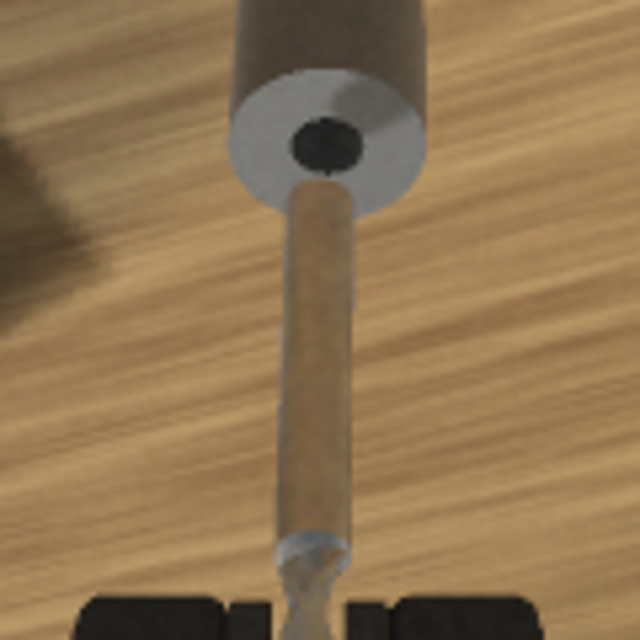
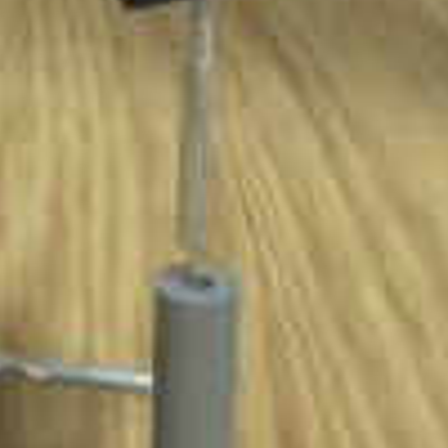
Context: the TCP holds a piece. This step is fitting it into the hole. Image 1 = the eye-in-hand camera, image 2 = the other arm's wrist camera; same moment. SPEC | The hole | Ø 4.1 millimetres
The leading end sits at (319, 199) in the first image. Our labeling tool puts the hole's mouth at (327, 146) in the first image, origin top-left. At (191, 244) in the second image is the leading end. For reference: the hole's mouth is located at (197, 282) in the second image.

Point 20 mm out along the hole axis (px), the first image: (321, 402)
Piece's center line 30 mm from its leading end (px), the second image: (199, 24)
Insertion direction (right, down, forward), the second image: [-0.02, 0.91, 0.41]
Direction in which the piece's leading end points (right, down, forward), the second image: [-0.02, 0.91, 0.40]
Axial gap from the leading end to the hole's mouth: 0.0055 m
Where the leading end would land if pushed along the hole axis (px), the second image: (190, 282)
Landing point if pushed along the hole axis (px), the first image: (321, 133)

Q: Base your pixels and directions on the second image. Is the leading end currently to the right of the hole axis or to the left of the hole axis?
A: Left

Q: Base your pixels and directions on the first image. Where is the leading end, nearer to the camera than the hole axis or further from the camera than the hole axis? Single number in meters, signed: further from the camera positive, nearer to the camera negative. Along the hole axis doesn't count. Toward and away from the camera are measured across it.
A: -0.0009

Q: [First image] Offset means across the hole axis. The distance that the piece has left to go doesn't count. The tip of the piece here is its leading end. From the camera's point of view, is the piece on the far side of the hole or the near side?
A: The near side
